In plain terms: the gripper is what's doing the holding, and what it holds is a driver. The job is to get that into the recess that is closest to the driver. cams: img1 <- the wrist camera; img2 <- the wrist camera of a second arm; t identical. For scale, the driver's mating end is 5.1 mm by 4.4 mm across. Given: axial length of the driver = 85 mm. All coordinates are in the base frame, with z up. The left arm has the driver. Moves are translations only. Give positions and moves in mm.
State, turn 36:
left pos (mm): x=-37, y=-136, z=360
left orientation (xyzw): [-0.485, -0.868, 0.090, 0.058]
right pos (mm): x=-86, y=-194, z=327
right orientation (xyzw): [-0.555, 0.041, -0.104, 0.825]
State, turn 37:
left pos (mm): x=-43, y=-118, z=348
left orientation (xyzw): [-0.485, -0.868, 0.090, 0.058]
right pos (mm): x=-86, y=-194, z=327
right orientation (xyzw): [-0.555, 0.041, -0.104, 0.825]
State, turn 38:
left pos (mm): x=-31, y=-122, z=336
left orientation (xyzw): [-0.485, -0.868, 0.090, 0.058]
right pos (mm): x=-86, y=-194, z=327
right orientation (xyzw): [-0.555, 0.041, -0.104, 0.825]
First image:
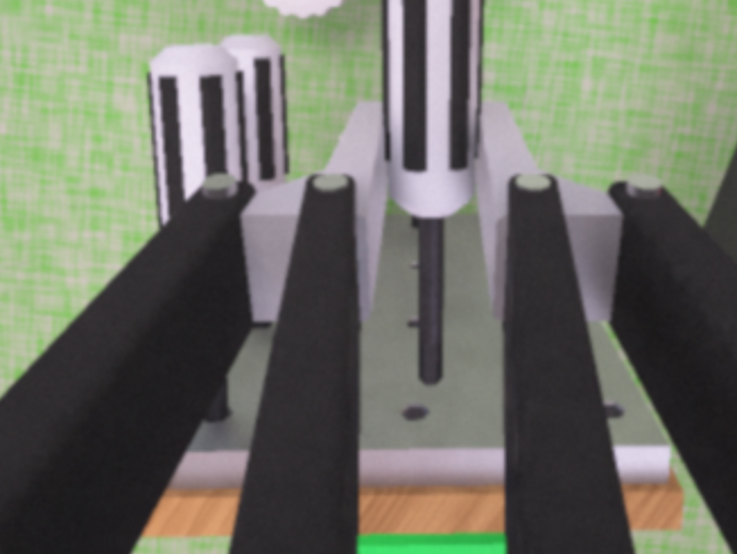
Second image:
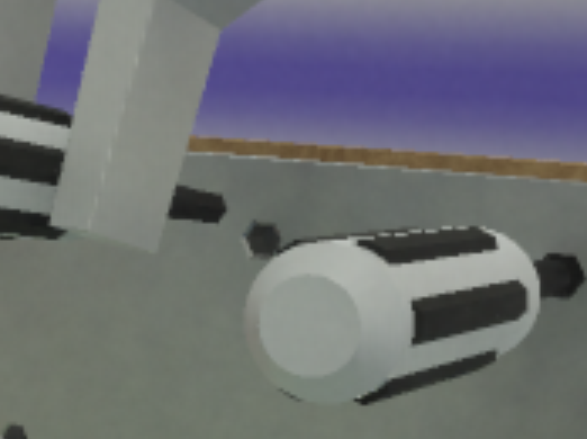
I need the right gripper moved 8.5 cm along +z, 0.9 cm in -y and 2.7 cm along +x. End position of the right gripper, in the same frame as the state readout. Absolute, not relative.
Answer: x=-59, y=-203, z=412
